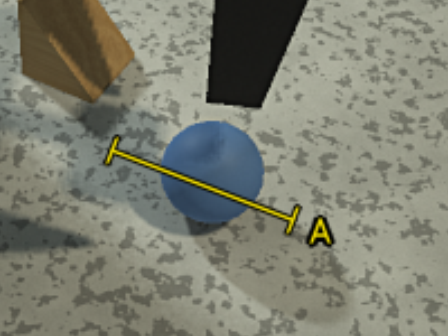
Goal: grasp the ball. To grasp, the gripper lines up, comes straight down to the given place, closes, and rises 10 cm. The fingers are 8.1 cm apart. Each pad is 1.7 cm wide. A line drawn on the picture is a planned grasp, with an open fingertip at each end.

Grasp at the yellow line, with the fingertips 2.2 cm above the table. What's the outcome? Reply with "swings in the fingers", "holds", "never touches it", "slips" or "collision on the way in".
holds
